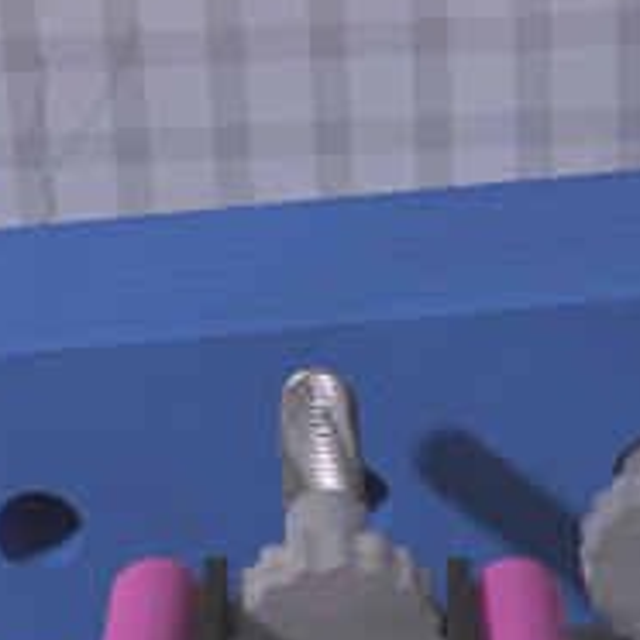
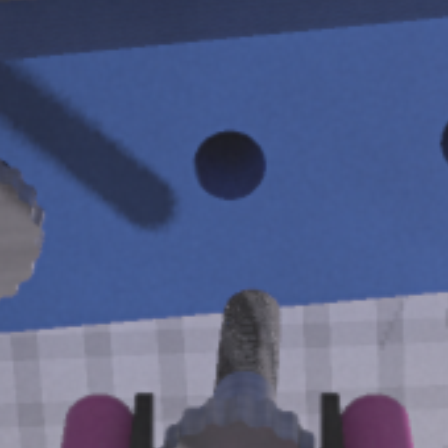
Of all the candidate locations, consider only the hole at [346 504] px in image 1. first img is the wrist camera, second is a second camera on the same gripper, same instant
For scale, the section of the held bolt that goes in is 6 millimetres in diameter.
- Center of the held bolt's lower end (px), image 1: [317, 402]

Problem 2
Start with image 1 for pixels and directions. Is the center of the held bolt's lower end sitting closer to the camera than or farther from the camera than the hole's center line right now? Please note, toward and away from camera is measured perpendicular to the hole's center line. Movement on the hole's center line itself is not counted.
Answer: Closer

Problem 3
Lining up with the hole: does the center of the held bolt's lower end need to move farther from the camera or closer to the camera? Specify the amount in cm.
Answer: 1.32 cm farther

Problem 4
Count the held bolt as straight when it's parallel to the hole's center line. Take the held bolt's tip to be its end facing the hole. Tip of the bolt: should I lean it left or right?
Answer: Right.

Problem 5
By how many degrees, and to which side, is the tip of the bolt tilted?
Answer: 2° to the left
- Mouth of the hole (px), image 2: [229, 165]
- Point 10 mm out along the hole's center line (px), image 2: [229, 196]
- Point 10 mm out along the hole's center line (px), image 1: [347, 565]
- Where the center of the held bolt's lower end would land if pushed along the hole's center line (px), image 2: [251, 286]
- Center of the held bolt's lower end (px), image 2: [252, 314]
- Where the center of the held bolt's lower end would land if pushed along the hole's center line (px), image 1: [318, 357]

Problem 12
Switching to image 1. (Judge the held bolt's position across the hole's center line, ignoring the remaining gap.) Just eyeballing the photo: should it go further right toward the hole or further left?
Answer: It should go further right.

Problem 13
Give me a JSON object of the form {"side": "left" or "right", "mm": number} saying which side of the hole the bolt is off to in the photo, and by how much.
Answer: {"side": "left", "mm": 2.3}
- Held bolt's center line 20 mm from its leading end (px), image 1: [327, 522]
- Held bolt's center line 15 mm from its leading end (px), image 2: [246, 376]

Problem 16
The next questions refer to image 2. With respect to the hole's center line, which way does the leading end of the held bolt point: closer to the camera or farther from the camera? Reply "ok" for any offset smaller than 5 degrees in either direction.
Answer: ok
